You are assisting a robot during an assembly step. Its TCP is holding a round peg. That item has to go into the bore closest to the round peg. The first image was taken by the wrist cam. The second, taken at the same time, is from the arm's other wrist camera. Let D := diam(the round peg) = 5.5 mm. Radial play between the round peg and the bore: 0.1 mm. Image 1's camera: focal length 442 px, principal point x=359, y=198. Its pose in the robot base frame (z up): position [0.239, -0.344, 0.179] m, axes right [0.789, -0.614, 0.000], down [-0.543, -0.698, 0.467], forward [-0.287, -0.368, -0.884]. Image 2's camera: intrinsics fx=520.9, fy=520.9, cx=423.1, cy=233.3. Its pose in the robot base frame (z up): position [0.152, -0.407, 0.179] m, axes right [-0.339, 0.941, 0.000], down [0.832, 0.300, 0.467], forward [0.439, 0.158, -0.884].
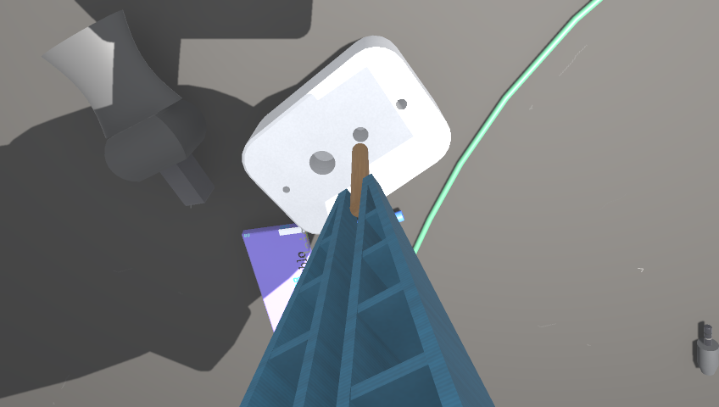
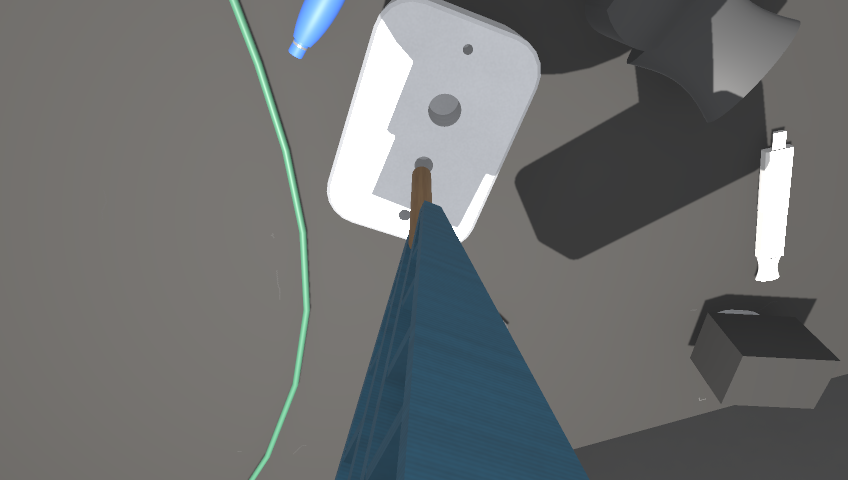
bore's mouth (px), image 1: x=360, y=134
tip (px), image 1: x=360, y=150
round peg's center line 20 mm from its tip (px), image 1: x=360, y=175
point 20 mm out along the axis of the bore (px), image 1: x=360, y=155
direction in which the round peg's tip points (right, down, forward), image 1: [0.00, -0.47, 0.88]
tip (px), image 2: x=421, y=175
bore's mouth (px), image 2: x=423, y=165
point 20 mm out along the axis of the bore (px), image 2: x=423, y=190
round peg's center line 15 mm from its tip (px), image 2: x=421, y=196
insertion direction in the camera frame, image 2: [0.00, -0.47, 0.88]
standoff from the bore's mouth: 12.0 mm
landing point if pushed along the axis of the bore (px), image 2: x=421, y=161
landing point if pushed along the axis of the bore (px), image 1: x=360, y=138
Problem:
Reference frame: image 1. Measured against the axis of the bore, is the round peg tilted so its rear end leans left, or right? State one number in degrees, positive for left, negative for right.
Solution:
0.0
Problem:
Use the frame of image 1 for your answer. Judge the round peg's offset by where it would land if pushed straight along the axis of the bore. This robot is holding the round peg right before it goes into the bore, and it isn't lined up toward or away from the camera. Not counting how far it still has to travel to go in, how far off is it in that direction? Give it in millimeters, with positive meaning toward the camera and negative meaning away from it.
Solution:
-1.5 mm
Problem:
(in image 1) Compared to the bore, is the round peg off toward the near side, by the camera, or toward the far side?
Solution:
Toward the far side, 1.5 mm.
